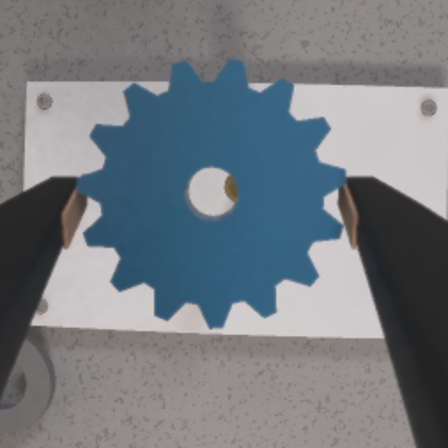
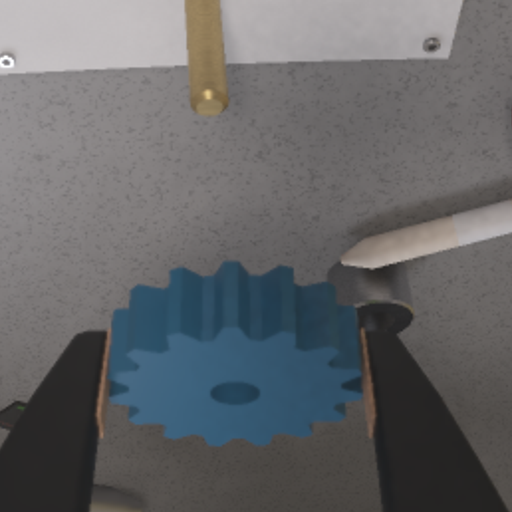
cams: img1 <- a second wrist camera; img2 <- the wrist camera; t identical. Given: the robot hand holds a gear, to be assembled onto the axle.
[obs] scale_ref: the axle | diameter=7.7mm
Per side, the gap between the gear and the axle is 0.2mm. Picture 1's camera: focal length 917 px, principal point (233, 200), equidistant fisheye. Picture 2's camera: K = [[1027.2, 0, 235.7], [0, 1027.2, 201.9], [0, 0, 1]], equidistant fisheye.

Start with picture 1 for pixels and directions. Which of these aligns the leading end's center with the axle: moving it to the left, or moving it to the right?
right

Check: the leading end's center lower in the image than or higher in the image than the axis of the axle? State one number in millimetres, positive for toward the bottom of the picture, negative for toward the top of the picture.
1.0

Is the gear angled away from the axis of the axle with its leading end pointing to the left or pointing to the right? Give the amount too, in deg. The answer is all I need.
left, 4 degrees

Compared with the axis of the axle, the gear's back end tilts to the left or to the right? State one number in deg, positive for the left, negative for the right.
-4
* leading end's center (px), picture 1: (213, 191)
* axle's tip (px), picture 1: (241, 186)
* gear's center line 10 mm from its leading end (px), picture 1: (211, 193)
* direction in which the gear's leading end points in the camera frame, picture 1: [0.00, -0.05, 1.00]
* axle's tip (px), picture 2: (209, 107)
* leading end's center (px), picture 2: (235, 331)
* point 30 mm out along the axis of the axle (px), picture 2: (219, 234)
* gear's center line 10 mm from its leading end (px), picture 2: (235, 384)
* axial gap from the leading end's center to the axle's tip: 50.3 mm
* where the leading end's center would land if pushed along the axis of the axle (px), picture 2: (217, 104)
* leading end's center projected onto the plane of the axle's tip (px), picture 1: (234, 191)

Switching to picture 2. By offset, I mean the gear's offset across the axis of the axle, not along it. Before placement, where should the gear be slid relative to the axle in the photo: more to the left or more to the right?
It should be slid more to the left.

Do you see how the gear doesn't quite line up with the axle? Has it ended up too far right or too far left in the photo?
It's ended up too far right.
